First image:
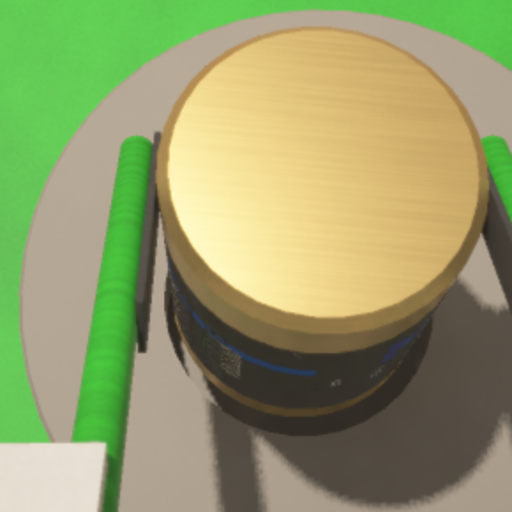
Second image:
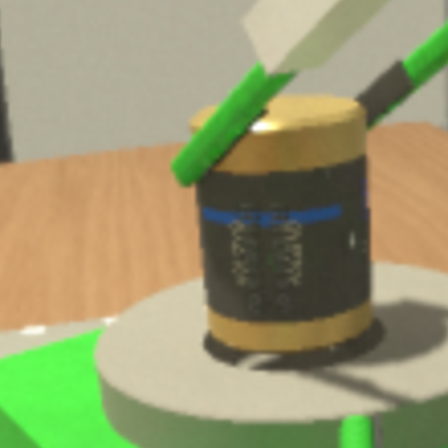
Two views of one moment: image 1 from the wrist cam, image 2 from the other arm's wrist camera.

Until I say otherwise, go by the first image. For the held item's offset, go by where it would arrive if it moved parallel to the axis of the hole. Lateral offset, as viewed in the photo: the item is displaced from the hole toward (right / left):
Left
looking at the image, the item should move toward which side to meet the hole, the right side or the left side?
the right side
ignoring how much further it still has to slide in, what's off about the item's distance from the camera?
it's too close
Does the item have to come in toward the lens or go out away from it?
out
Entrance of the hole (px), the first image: (299, 295)
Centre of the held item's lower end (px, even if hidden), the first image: (295, 292)
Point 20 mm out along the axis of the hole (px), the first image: (306, 267)
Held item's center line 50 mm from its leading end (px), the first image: (314, 208)
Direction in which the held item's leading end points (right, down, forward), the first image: [-0.03, 0.47, 0.88]
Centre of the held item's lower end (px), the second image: (291, 324)
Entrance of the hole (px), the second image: (294, 334)
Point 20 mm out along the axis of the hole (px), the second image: (289, 275)
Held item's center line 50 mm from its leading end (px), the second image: (280, 170)
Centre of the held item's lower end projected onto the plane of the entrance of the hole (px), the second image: (292, 335)
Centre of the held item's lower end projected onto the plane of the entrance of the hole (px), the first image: (294, 297)
